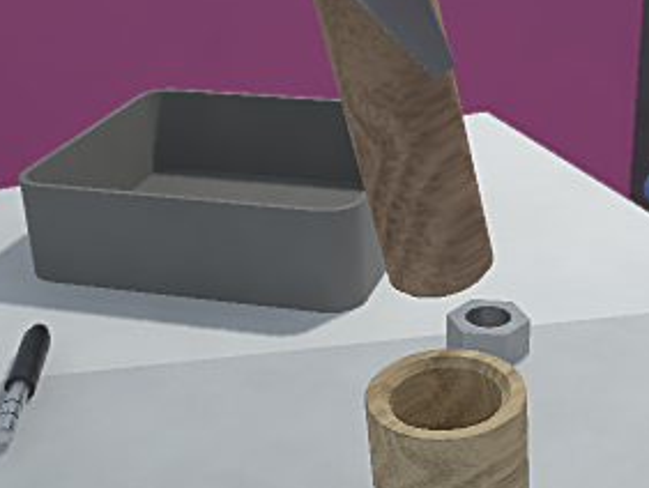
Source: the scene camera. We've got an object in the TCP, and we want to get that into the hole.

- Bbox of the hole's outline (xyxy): [388, 360, 501, 424]
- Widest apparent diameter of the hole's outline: 113 px
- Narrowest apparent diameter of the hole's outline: 64 px

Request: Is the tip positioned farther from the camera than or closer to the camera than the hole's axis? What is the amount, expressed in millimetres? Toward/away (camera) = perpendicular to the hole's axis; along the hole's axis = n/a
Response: Farther, 0.6 mm

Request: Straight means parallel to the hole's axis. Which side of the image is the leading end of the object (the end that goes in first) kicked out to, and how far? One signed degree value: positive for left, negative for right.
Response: -9°

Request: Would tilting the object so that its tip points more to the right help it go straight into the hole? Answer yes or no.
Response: no
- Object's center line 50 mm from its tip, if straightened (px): [428, 48]
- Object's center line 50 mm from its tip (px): [388, 53]
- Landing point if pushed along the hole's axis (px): [450, 389]

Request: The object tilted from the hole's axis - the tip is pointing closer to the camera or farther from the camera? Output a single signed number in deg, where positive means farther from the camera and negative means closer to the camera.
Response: -1
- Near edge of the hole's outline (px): [447, 424]
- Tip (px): [443, 275]
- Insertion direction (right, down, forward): [0.09, 0.87, 0.48]
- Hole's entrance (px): [445, 391]
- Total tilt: 9 deg
